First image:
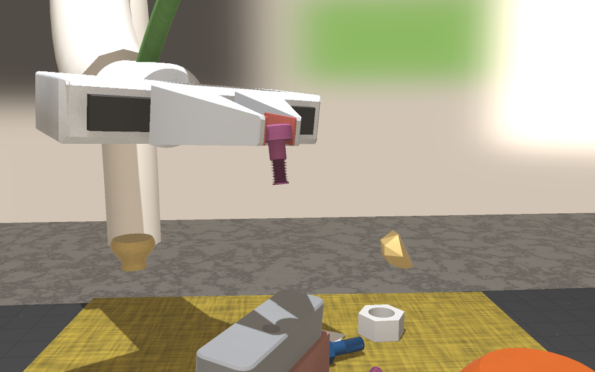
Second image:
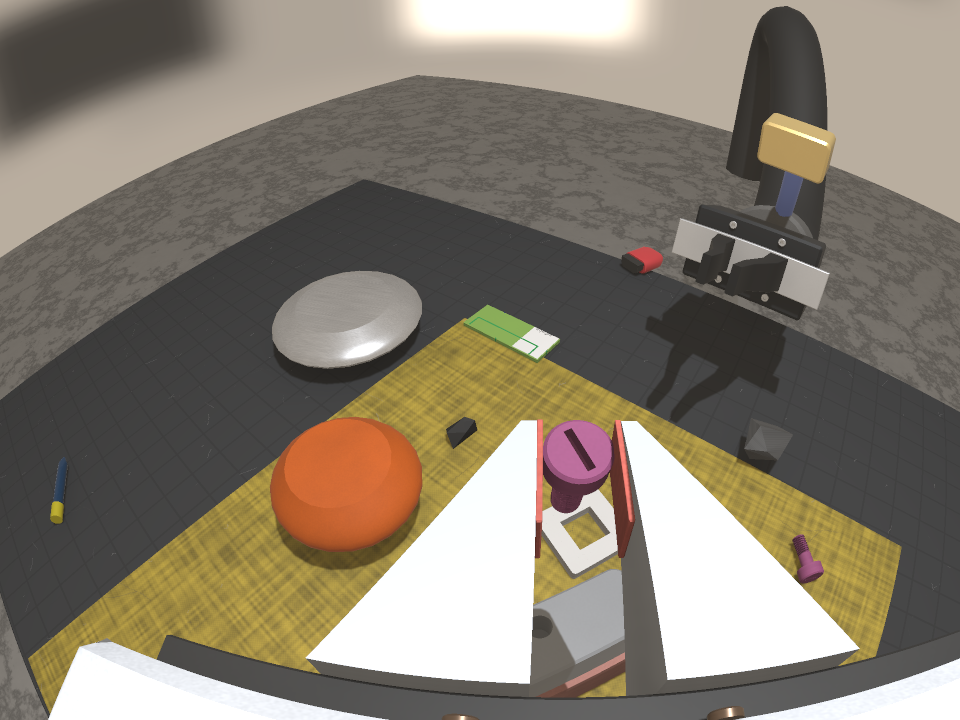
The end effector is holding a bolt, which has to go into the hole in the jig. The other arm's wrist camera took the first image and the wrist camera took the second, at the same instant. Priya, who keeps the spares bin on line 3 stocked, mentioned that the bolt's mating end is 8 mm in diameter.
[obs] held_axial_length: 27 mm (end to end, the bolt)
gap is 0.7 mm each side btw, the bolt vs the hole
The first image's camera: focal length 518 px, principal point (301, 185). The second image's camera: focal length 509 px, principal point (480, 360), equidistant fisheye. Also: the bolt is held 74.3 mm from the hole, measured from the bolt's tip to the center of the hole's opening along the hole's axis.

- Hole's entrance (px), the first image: (271, 328)
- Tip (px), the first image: (280, 184)
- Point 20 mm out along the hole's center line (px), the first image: (274, 290)
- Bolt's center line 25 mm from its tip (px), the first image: (275, 130)
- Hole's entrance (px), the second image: (539, 626)
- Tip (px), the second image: (565, 499)
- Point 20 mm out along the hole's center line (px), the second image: (541, 604)
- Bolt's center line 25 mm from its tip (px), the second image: (578, 453)
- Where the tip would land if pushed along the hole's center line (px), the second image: (551, 617)
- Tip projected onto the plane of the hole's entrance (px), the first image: (269, 333)
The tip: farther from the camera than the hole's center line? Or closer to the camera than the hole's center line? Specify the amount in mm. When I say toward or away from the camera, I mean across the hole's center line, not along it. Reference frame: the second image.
Farther, 4.4 mm
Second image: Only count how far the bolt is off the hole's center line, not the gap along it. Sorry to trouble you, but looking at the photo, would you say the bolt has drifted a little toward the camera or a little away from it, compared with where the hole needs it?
away
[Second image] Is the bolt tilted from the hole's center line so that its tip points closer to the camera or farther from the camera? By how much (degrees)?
Farther, 13.8°
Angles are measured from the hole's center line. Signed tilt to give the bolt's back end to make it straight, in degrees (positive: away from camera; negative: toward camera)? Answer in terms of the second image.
+13.8°
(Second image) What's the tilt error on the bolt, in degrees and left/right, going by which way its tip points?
3.7° left
